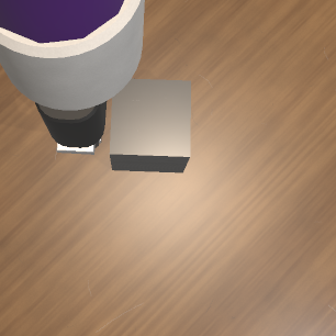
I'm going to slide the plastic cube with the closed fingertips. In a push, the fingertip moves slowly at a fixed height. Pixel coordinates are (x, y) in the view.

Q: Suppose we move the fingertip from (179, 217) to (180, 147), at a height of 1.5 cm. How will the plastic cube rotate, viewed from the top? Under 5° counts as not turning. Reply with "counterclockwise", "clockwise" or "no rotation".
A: counterclockwise
